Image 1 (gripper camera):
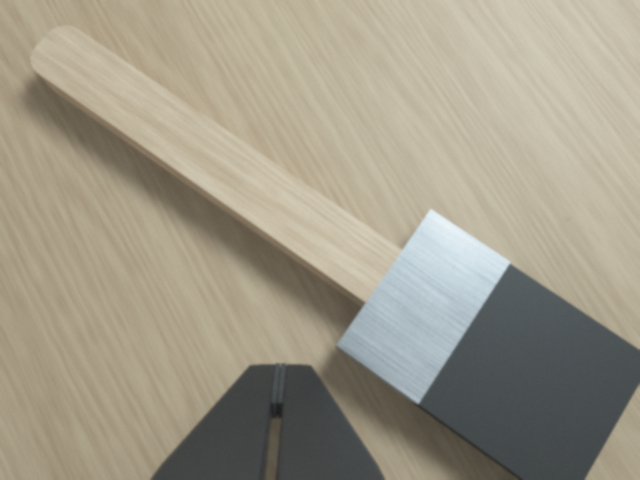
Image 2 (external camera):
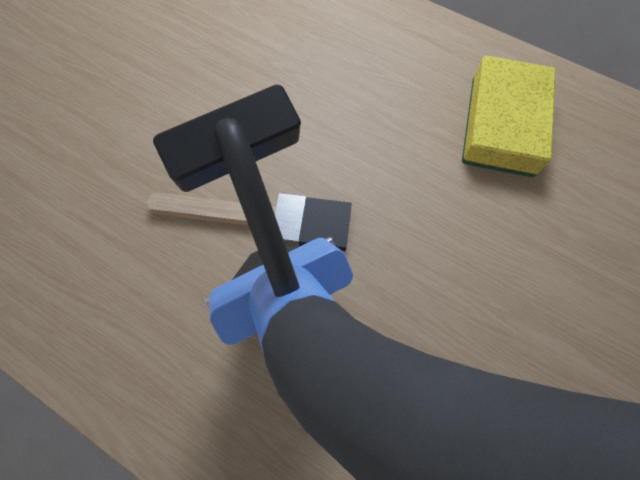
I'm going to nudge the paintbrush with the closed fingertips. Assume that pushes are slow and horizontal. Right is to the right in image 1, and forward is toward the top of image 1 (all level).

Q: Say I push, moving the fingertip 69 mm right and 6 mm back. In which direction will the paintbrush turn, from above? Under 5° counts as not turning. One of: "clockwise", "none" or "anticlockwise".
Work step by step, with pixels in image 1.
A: The push goes from (280, 370) to (539, 394).
In image 1, it goes mostly right.
The center of mass is at (365, 267).
The push's line passes below the center of mass.
Pushing right, below the center of mass, turns it counterclockwise.
Answer: anticlockwise

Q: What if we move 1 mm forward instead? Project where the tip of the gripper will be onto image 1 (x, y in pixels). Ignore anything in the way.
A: (281, 366)

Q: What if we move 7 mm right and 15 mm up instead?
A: (306, 369)

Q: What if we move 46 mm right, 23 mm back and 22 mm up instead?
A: (477, 473)

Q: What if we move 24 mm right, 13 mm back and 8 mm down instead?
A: (368, 420)
